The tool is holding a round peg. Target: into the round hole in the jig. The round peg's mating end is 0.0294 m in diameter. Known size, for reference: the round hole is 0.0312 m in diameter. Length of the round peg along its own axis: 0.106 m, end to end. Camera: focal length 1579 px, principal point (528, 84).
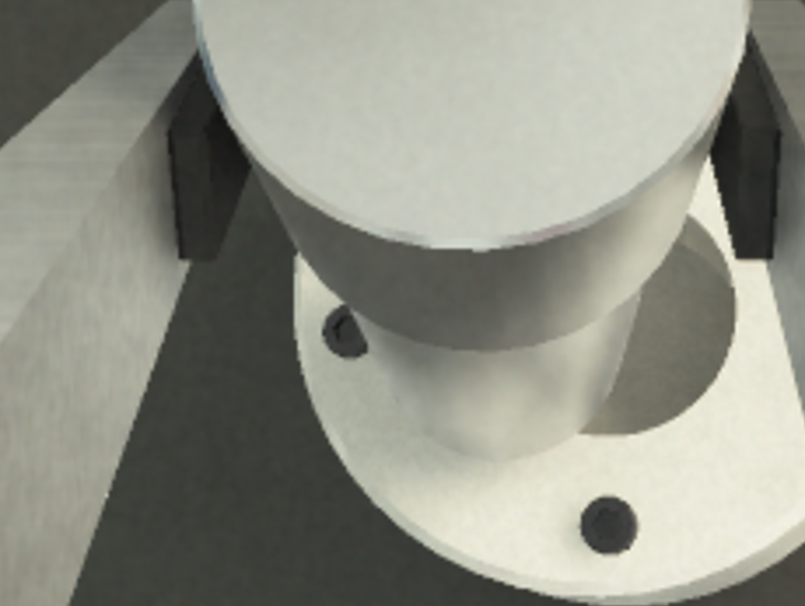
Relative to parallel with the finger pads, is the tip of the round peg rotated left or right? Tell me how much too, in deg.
0°

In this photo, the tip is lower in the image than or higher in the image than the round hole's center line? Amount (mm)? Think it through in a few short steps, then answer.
Tip at (501, 338), round hole at (610, 309)
Gap along the axis ≈ 5.2 mm
Pushed straight in, it lands at (509, 346)
Its miss has a component of 33.3 px down in the image
Scale that way ≈ 8.0 px/mm
Offset = 33.3 / 8.0 = 4.2 mm
Final answer: 4.2 mm lower

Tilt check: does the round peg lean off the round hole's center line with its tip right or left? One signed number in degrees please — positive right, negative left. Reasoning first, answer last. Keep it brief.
Tip at (501, 338)
50 mm back along its center line: (492, 228)
If it were straight, that would be at (392, 231)
The difference has a component of 97.4 px right
At about 10.62 px/mm, that's 97.4 / 10.62 = 9.2 mm
Its top leans asin(9.2 / 50) = 11° that way, so its tip points left
Final answer: -11

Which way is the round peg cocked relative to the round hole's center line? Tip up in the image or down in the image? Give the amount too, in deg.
0°
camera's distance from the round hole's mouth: 19.8 cm
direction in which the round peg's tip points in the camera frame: [0.00, 0.35, 0.94]
